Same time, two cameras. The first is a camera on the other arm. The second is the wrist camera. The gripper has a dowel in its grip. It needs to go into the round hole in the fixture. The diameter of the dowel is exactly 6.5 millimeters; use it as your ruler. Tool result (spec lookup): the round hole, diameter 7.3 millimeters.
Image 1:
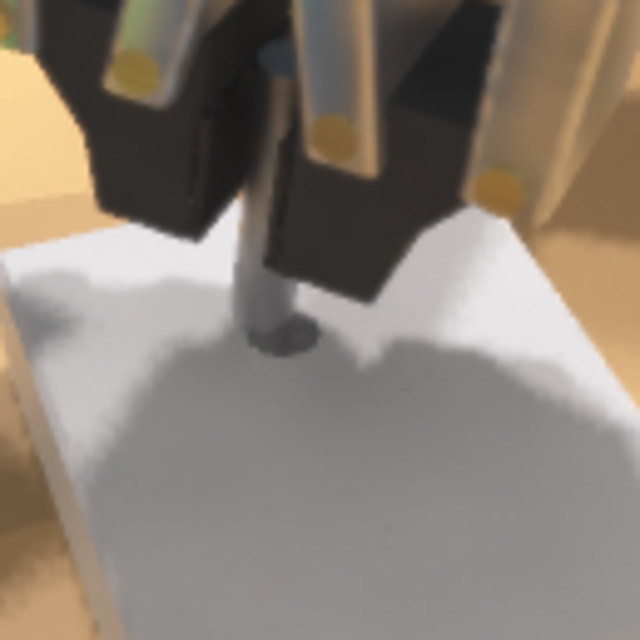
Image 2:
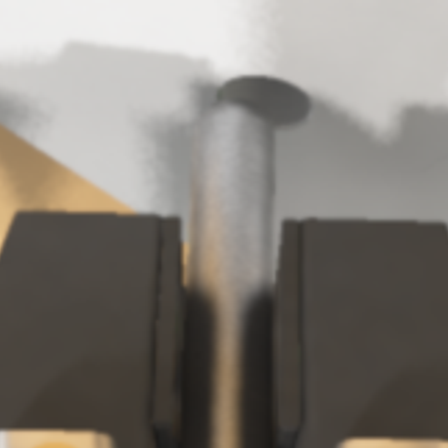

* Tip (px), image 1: (259, 328)
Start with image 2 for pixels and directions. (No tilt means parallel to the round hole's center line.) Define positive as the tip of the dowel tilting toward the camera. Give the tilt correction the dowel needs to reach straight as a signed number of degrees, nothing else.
3
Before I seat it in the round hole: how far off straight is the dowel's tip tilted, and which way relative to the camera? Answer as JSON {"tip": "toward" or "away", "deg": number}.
{"tip": "away", "deg": 3}
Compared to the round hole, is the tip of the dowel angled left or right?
Left.
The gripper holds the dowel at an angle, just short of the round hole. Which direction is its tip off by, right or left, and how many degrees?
Left, 8 degrees
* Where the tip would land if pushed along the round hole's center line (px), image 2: (235, 103)
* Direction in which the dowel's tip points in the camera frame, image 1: [-0.10, 0.77, 0.63]
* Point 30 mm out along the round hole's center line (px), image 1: (268, 77)
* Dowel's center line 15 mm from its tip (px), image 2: (230, 274)
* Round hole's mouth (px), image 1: (283, 332)
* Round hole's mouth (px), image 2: (265, 103)
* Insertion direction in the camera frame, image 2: [0.17, -0.91, 0.38]
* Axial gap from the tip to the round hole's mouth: 0 mm
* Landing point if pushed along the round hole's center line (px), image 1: (259, 330)
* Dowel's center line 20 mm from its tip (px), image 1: (279, 167)
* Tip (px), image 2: (234, 106)
